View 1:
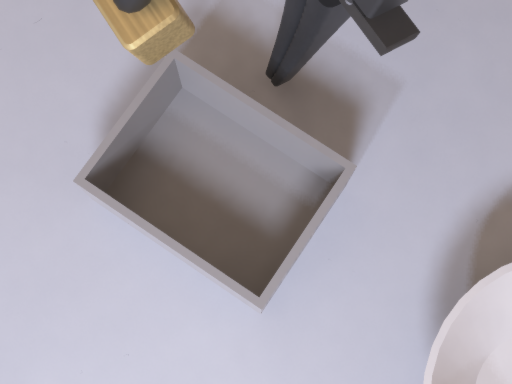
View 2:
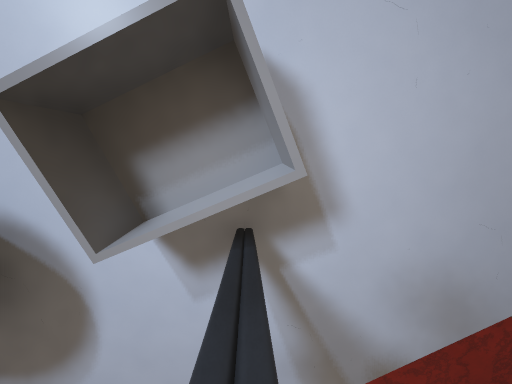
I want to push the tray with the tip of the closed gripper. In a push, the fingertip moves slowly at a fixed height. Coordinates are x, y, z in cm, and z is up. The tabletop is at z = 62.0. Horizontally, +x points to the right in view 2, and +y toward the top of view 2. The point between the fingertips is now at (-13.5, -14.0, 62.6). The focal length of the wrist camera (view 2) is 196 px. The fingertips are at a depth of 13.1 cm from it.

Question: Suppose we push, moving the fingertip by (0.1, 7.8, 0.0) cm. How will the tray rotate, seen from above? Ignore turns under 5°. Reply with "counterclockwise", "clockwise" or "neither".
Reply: counterclockwise
